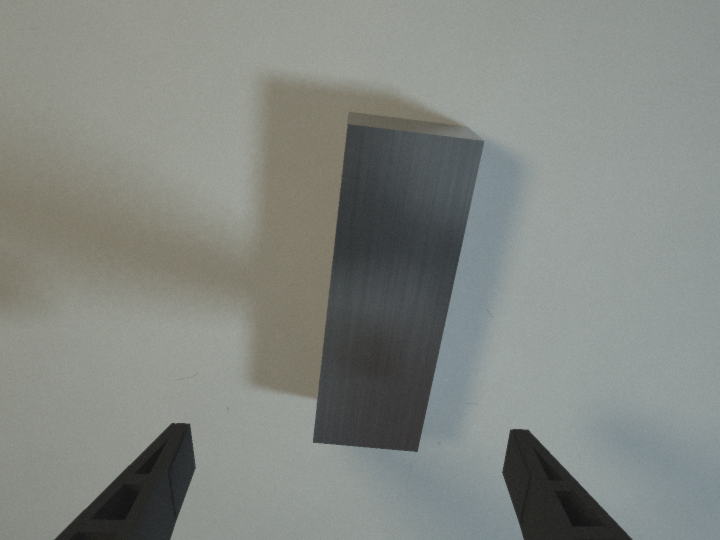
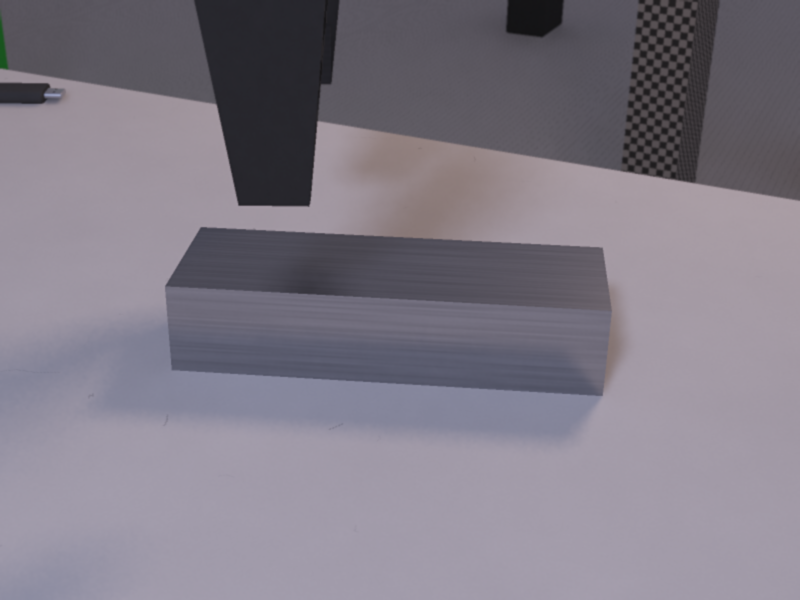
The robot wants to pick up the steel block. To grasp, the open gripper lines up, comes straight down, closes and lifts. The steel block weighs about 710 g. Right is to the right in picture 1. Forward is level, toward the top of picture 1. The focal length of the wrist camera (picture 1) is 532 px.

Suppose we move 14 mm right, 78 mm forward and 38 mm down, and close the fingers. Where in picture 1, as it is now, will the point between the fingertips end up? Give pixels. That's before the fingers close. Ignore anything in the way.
(400, 130)

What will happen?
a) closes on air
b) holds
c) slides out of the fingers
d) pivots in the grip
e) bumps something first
d
